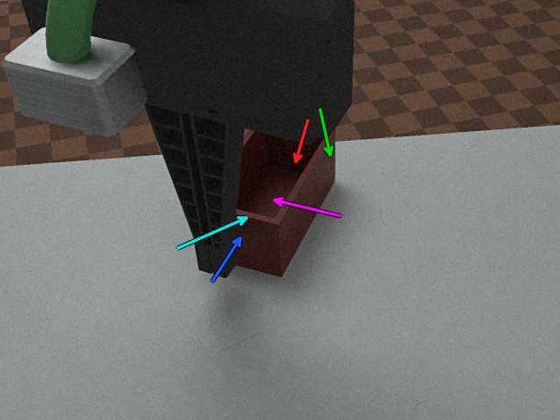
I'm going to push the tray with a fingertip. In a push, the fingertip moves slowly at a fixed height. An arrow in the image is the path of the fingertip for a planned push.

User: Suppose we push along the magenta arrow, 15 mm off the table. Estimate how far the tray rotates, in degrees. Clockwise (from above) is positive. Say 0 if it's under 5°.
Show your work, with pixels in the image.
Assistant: The push goes from [340, 215] to [274, 200].
In the image, it goes mostly left.
The center of mass is at [271, 195].
The push's line passes through the center of mass.
Pushing left, through the center of mass, slides it with almost no turn.
Answer: 0
